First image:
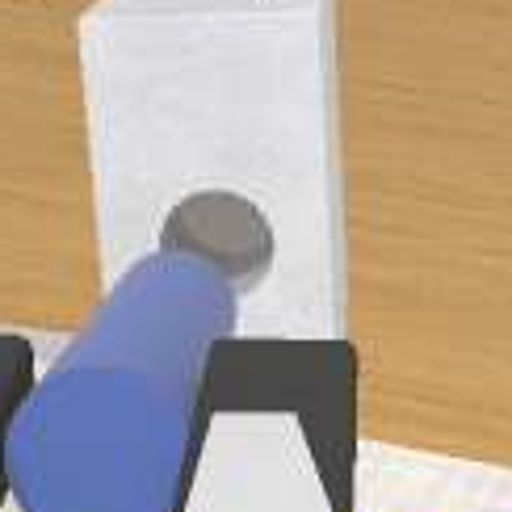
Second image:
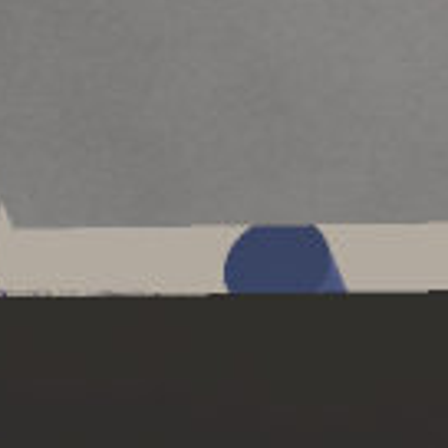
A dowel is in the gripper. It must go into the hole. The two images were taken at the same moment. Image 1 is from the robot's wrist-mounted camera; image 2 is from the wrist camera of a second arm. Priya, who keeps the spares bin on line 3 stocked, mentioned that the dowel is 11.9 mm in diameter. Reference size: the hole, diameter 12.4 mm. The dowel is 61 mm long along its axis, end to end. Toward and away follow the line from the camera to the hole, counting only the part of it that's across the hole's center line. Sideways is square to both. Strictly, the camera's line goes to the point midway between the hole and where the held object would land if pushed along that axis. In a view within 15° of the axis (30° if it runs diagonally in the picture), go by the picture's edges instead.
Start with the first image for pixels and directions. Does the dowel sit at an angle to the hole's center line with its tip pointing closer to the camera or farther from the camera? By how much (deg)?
farther, 8°
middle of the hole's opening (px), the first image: (216, 246)
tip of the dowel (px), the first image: (174, 311)
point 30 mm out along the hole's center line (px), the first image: (190, 327)
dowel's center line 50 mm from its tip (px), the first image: (118, 421)
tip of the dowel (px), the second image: (276, 264)
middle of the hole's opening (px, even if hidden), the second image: (251, 113)
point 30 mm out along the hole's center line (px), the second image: (280, 270)
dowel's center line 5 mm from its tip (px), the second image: (287, 285)
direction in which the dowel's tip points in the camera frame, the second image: [-0.12, -0.64, -0.76]
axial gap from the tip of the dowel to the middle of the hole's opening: 25.3 mm
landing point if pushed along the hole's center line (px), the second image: (251, 129)
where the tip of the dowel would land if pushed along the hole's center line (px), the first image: (198, 245)
